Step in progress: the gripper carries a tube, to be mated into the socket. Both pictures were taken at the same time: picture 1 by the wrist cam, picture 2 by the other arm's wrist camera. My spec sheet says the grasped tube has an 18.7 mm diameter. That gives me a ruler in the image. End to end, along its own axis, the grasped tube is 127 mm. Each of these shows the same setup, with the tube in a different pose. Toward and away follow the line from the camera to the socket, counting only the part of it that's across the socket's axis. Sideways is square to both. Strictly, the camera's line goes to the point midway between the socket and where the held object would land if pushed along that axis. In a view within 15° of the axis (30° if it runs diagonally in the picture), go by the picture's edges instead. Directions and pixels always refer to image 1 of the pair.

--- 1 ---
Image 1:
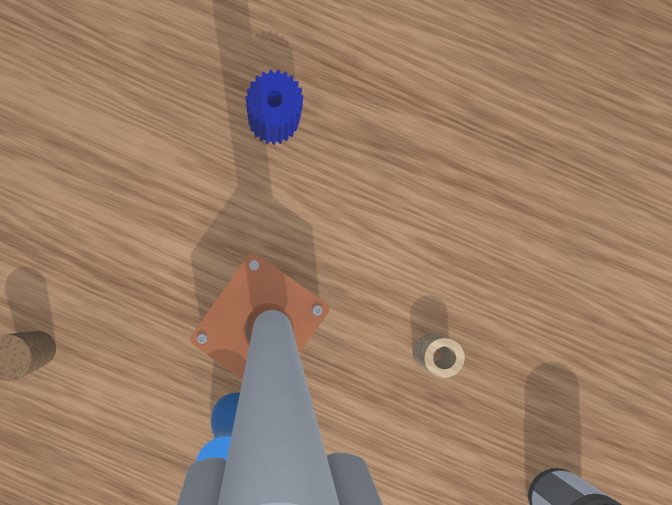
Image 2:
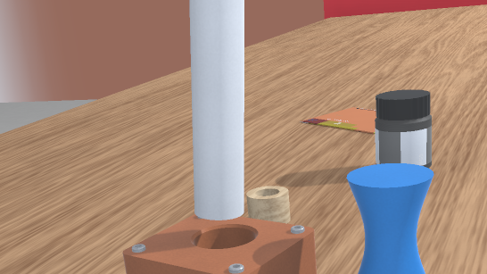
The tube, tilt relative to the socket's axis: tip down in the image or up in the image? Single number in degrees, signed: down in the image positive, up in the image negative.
-5
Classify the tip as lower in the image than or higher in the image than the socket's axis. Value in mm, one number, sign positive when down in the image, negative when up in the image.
-1.0
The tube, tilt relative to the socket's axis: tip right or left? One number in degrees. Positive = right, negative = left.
0
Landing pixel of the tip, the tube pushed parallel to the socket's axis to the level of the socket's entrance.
x=272, y=326
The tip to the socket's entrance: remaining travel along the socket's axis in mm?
9.1 mm

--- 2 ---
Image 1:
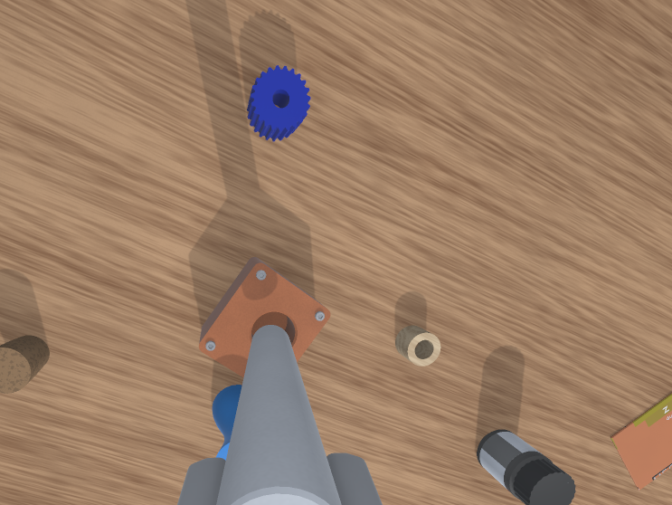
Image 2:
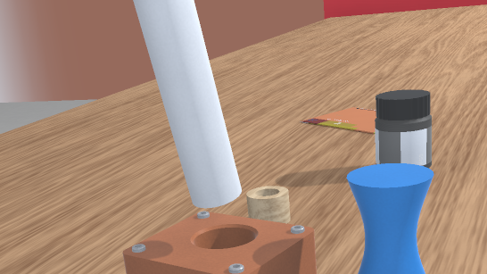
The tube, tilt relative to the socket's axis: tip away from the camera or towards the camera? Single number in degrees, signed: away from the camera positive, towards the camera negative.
10
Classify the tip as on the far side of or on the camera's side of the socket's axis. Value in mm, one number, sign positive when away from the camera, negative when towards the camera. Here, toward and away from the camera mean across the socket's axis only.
-2.4
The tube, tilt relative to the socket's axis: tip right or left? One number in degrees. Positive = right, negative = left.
4
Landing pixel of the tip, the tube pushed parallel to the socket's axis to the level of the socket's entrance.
x=266, y=332
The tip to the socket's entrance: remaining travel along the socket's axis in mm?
17.5 mm

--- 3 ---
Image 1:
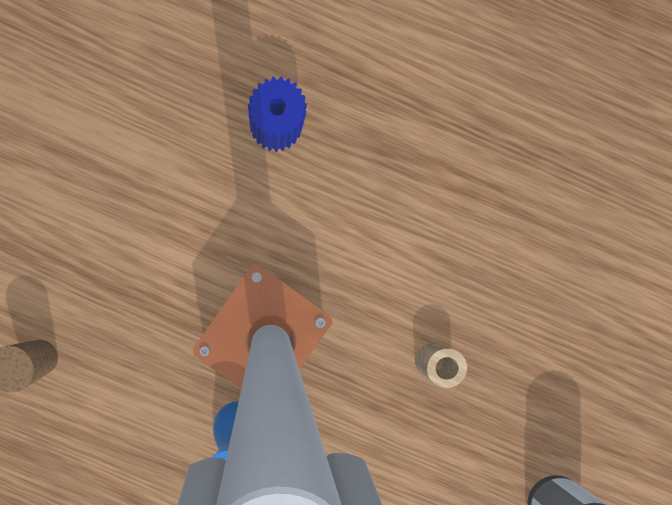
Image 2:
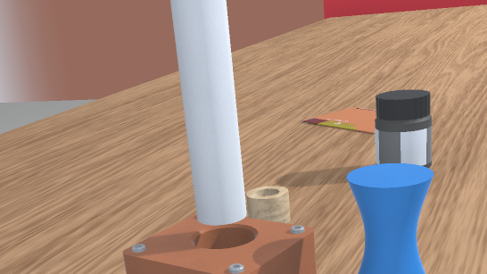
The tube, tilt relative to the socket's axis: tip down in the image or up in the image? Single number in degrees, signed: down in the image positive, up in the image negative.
0
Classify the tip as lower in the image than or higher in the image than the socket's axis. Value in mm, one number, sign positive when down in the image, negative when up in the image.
0.0
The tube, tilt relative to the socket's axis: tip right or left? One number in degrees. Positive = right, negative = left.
0
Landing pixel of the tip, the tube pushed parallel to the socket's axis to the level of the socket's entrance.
x=270, y=340
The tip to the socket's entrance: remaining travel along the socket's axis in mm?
7.9 mm

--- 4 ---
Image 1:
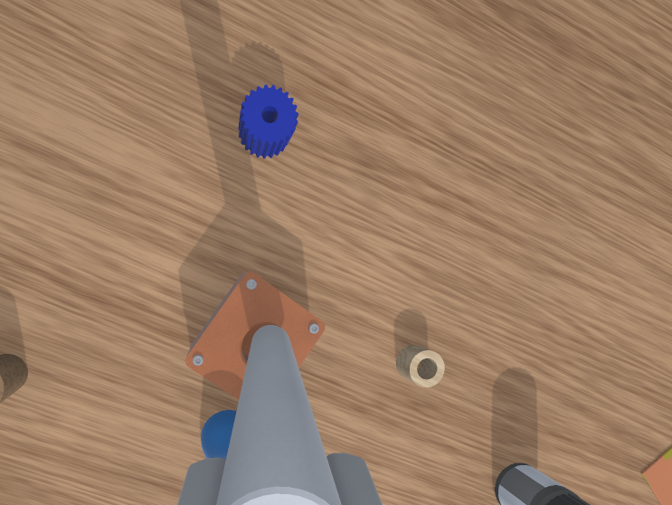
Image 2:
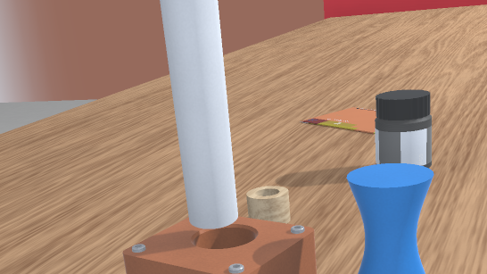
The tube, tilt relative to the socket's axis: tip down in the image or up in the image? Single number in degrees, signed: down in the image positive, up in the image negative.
-1
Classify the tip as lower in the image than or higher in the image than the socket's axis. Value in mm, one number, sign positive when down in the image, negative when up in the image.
-3.3
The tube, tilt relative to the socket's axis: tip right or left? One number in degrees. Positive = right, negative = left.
8
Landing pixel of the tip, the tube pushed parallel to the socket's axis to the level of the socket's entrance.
x=268, y=341
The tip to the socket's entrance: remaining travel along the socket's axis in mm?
7.2 mm

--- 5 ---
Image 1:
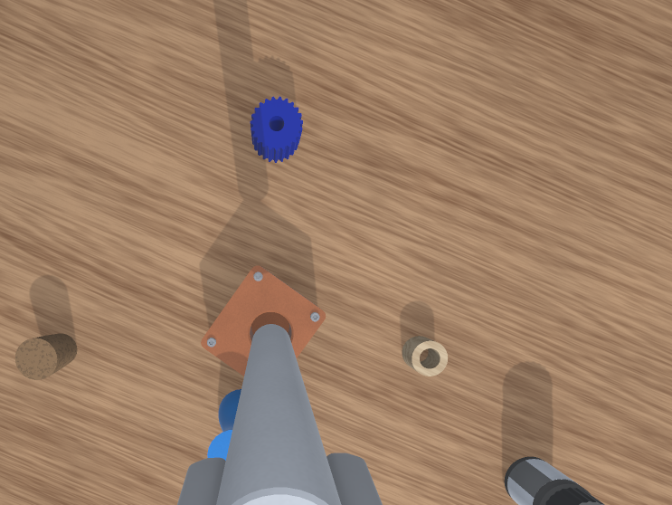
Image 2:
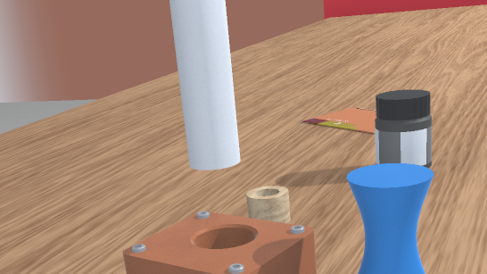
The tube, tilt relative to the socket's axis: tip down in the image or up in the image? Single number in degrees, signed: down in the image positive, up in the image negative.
0
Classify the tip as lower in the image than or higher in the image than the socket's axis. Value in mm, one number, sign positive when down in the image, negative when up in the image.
-0.4
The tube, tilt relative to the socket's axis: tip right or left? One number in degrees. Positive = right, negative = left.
0
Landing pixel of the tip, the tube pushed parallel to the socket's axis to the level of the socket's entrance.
x=270, y=332
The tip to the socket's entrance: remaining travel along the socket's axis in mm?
28.8 mm

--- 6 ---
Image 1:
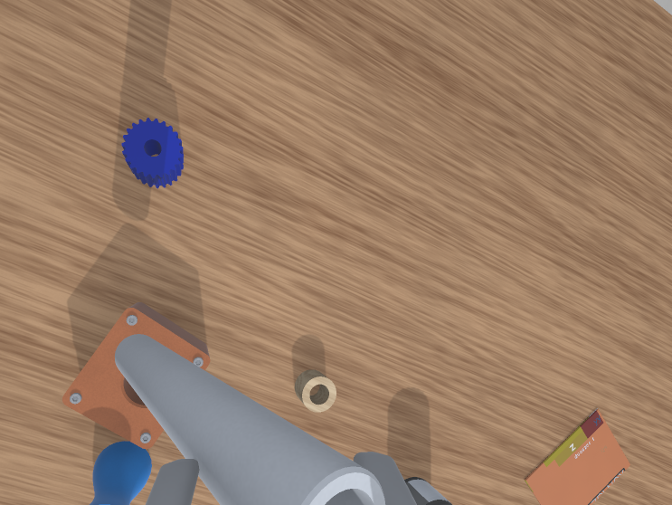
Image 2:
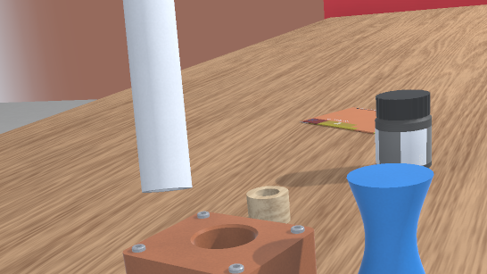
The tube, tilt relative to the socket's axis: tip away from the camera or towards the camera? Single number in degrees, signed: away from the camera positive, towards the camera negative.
9
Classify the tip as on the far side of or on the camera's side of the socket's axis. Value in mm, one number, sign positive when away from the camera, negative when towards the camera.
-16.3
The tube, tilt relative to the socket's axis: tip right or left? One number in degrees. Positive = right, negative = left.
-17
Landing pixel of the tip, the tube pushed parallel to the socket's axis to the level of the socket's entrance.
x=143, y=345
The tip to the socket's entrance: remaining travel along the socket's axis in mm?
20.8 mm
